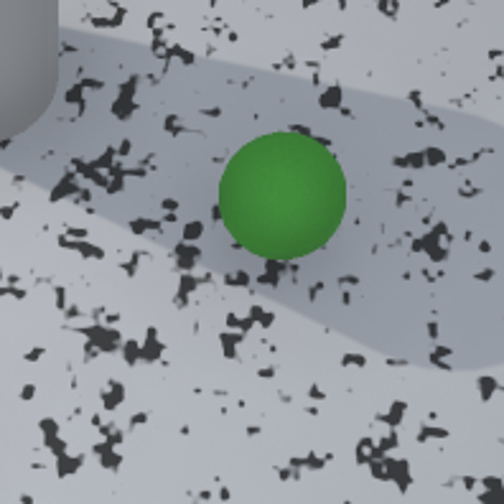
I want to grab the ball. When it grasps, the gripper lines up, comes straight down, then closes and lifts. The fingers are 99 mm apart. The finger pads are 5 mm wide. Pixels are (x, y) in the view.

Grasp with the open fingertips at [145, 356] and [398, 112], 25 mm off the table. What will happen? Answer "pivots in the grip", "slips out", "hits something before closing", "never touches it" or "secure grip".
slips out
